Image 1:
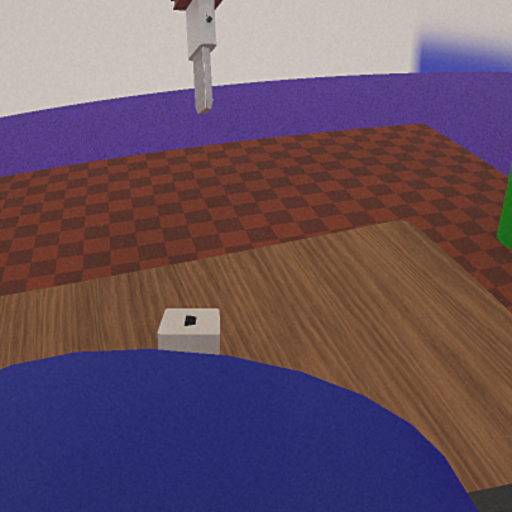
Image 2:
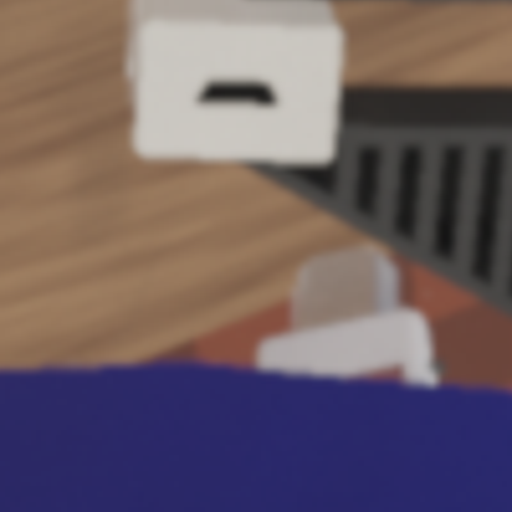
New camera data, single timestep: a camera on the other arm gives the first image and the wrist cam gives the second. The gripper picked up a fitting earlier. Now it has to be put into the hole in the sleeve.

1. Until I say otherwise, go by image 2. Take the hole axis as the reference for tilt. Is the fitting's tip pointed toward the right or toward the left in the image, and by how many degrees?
Toward the right, 8°
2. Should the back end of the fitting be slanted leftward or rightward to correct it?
It should be slanted rightward.
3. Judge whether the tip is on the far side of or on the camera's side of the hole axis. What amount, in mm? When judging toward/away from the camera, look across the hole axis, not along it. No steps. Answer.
Camera's side, 2.1 mm
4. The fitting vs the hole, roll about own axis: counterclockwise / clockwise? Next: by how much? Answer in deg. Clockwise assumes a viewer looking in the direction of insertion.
Counterclockwise, 19°
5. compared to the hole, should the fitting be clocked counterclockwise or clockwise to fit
clockwise
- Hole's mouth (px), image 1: [190, 320]
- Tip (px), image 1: [205, 111]
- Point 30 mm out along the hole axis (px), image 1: [189, 180]
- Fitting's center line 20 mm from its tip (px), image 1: [200, 19]
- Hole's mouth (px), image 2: [238, 92]
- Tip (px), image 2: [342, 260]
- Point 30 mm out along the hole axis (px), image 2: [272, 223]
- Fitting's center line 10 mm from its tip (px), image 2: [342, 329]
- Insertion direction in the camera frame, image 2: [-0.19, -0.21, 0.96]
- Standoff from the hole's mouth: 44.1 mm
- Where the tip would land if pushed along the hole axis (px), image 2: [276, 58]
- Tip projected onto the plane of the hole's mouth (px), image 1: [205, 325]
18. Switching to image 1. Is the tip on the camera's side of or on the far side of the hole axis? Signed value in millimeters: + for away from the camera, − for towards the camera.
-3.3
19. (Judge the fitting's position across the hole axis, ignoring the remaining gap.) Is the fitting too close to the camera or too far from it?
Too close
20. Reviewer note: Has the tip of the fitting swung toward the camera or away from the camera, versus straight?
The tip has swung 8° toward the camera.
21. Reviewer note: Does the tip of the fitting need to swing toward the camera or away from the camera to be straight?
The tip needs to swing 8° away from the camera.
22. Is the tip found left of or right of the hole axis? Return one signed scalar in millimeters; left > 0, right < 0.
-3.2
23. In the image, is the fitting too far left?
No
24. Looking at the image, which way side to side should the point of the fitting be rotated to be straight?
Left
